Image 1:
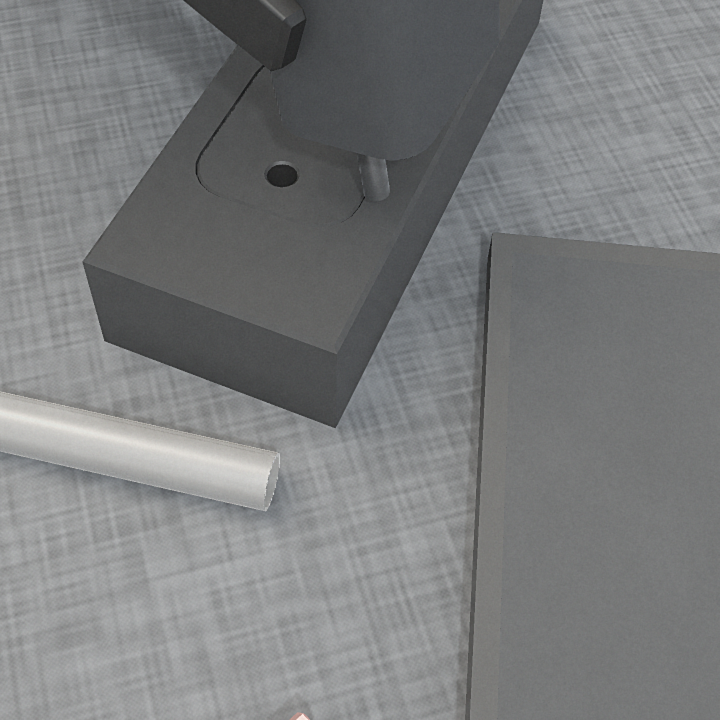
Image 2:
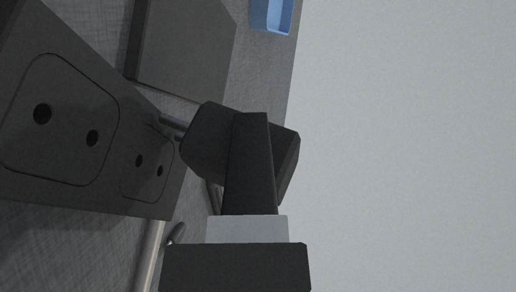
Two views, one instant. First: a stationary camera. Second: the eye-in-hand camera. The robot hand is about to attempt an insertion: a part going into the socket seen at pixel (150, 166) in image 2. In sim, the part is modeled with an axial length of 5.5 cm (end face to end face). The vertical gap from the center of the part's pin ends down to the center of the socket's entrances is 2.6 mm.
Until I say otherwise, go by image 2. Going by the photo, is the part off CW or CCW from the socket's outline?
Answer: It's off 5° CW.

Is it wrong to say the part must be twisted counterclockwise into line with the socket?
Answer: No

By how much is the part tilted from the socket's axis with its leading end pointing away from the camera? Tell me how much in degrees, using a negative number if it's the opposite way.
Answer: +1

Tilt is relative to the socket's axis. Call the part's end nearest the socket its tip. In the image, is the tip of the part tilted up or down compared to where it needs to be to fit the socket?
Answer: up

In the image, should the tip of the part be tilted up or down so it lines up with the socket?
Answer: down

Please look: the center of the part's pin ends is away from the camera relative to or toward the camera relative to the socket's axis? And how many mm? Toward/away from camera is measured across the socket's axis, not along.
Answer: away, 3.0 mm

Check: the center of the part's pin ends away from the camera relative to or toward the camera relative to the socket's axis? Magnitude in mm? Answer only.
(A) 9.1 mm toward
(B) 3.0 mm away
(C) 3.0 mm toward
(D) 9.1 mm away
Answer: B

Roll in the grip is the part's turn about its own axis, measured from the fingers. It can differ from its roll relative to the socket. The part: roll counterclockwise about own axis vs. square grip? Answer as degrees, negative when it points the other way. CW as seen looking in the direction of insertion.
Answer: +17
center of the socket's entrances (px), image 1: (305, 136)
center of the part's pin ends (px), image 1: (403, 156)
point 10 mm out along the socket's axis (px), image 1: (304, 93)
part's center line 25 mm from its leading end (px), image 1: (386, 33)
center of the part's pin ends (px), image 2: (169, 127)
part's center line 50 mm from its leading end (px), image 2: (277, 170)
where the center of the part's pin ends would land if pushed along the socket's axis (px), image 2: (163, 126)
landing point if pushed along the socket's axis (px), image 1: (402, 166)

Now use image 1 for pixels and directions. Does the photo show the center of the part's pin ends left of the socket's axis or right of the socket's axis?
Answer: right
